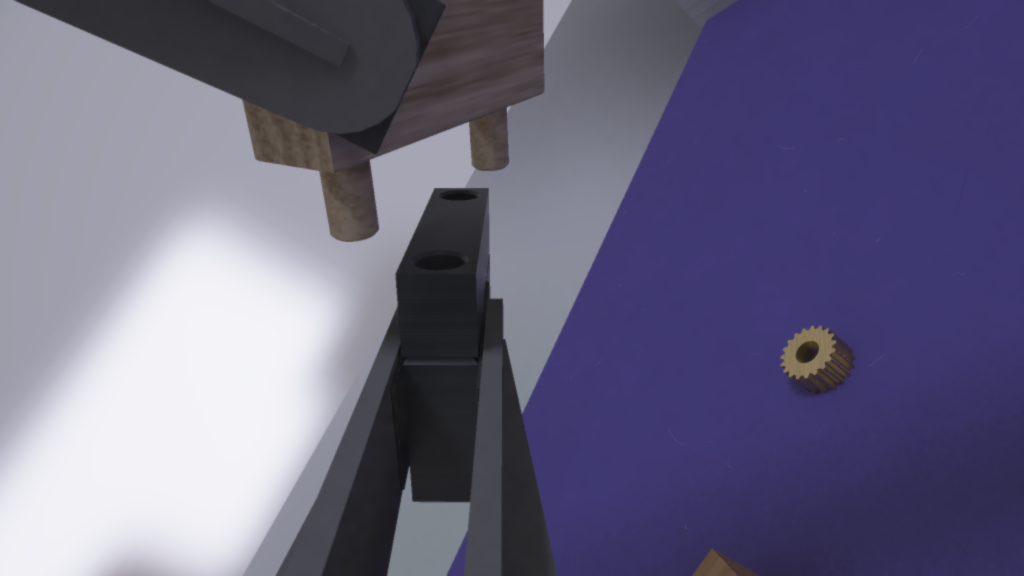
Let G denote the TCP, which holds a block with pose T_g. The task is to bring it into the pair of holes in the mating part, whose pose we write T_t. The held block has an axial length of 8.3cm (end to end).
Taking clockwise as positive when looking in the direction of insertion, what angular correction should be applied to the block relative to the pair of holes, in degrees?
-30°
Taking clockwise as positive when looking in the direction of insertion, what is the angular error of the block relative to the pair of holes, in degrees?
30°
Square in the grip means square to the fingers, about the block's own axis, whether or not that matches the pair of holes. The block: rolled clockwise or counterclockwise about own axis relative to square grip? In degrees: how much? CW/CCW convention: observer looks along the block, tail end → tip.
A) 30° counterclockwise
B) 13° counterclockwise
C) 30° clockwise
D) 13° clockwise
C
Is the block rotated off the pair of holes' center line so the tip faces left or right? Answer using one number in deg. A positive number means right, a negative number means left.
2
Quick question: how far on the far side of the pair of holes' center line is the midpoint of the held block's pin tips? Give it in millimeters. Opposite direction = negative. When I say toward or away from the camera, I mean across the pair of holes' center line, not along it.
-3
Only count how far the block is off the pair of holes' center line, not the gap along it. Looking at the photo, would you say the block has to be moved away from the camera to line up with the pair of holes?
Yes
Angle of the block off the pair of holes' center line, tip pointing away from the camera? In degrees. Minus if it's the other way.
4
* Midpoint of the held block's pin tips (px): (431, 195)
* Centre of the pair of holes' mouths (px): (451, 222)
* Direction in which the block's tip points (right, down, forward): [0.04, 0.89, 0.45]
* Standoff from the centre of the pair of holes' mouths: 6 mm
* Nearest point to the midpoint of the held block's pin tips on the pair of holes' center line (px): (450, 191)
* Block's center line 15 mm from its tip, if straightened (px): (427, 114)
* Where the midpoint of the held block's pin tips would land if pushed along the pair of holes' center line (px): (433, 227)
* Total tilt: 4°
